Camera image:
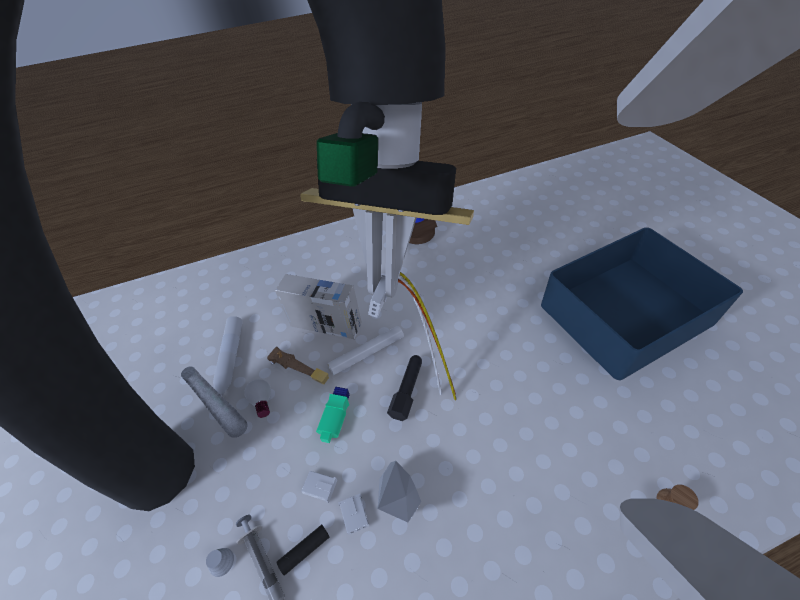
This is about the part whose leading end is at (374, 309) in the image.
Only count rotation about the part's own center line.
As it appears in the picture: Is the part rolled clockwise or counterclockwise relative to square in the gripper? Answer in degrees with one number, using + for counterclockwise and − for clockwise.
-13
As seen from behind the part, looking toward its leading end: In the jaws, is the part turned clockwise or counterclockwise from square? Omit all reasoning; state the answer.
counterclockwise
